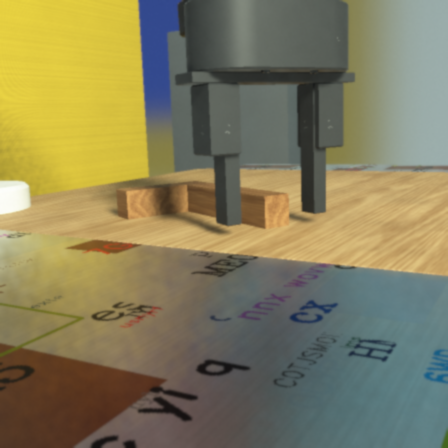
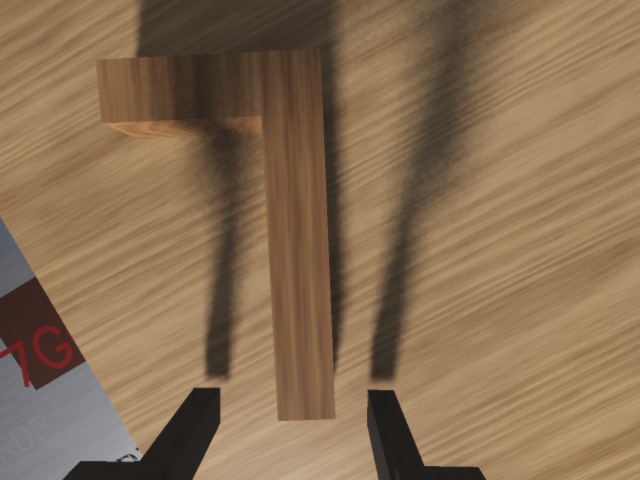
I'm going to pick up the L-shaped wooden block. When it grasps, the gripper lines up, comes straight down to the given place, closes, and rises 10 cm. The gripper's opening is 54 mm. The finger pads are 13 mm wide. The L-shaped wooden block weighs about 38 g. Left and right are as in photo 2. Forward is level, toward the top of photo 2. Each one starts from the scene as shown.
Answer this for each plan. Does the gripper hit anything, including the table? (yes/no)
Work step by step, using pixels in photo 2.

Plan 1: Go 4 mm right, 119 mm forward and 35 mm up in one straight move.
Path of the gripper's tip: (293, 405) to (296, 8)
Height above the table: 7 mm to 42 mm
Nothing is in the way.
Answer: no

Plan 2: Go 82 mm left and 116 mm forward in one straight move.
Path of the gripper's tip: (293, 405) to (54, 82)
Height above the table: 7 mm to 7 mm
After 22 mm, a finger hits the L-shaped wooden block at (333, 396).
Answer: yes

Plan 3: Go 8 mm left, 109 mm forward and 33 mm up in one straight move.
Path of the gripper's tip: (293, 405) to (245, 56)
Height above the table: 7 mm to 40 mm
Nothing is in the way.
Answer: no

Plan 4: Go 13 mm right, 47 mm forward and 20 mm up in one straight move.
Path of the gripper's tip: (293, 405) to (331, 293)
Height above the table: 7 mm to 27 mm
Nothing is in the way.
Answer: no
